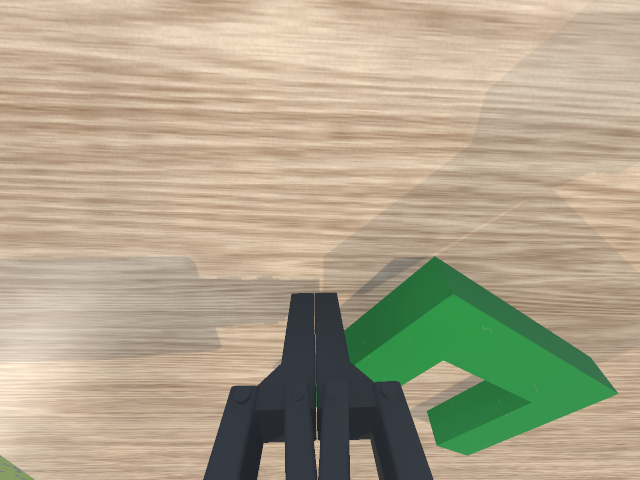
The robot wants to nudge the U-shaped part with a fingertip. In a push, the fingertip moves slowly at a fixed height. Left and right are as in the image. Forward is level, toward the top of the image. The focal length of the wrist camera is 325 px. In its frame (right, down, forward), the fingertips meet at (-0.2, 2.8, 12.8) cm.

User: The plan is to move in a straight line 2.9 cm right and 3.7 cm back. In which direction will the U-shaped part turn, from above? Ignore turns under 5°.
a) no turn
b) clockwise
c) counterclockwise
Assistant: c

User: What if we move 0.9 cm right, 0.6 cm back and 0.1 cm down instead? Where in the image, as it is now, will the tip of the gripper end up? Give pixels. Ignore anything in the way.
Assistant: (336, 320)
